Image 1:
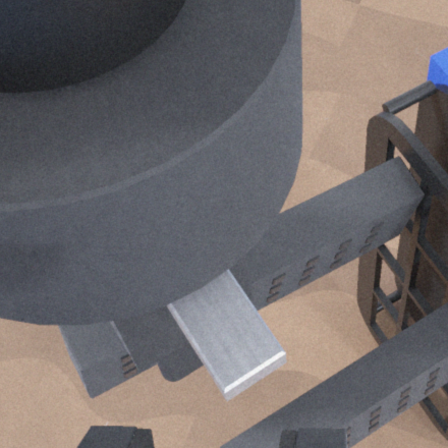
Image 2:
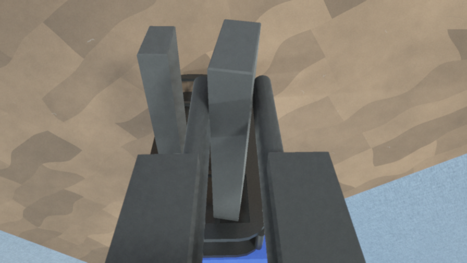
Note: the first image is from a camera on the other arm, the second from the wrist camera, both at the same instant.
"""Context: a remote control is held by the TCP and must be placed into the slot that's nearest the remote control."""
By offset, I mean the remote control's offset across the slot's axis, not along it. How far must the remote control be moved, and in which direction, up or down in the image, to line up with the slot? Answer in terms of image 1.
2.5 mm up
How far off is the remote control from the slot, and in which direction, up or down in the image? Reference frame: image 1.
2.5 mm down
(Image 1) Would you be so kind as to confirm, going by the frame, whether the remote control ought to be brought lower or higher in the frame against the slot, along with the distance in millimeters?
Higher, 2.5 mm
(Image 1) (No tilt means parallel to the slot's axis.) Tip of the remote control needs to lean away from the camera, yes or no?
No
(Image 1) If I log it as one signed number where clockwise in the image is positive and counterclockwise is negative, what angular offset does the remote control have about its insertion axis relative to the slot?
9.7°
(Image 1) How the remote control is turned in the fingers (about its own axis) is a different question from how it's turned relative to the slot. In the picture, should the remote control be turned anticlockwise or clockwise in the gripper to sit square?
anticlockwise
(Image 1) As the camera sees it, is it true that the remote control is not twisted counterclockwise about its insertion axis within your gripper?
Yes
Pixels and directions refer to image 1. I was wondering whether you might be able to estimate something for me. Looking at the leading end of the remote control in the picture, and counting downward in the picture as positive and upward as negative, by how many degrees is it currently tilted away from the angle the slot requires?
+2.3°
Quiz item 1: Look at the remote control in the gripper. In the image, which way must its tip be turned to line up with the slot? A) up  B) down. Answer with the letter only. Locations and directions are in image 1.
A
